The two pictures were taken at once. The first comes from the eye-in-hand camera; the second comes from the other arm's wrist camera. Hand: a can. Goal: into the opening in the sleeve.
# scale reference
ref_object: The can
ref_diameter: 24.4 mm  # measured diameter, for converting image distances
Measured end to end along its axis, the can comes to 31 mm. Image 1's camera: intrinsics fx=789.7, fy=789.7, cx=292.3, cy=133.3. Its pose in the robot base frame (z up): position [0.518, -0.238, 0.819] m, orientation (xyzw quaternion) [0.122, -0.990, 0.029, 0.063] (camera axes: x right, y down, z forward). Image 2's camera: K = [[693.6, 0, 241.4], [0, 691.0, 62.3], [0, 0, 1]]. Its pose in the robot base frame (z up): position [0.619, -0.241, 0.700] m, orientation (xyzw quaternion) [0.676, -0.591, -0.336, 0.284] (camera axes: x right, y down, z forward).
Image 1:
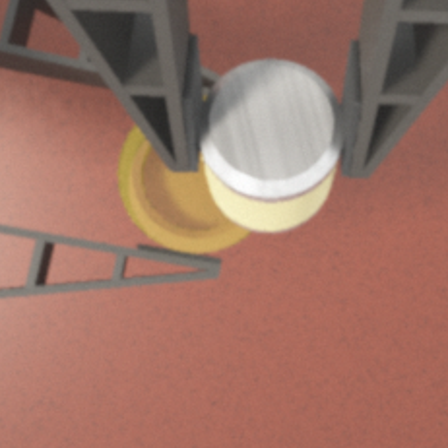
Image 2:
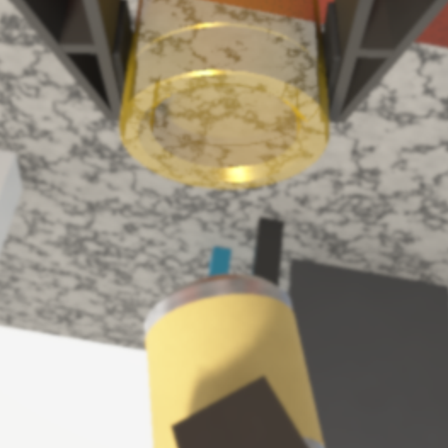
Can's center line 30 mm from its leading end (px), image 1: (271, 123)
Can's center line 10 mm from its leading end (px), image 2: (225, 364)
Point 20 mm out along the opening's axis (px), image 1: (198, 162)
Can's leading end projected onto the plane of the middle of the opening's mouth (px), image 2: (221, 180)
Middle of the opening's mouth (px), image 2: (224, 138)
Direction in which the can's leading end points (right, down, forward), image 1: [-0.04, 0.34, 0.94]
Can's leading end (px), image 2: (217, 305)
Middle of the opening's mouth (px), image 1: (198, 172)
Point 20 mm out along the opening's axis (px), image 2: (220, 245)

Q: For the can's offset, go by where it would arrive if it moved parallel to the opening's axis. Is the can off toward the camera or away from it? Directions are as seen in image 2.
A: away
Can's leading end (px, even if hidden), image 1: (269, 175)

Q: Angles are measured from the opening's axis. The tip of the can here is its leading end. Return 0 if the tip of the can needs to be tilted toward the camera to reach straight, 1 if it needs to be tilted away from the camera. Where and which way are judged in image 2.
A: 0
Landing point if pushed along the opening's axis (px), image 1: (260, 186)

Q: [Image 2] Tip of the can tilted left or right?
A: Left

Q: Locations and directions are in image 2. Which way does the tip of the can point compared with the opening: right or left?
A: Left

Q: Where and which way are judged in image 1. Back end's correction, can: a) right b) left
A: a

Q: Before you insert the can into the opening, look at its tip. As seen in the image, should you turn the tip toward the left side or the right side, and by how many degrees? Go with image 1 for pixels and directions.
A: The left side, 5 degrees
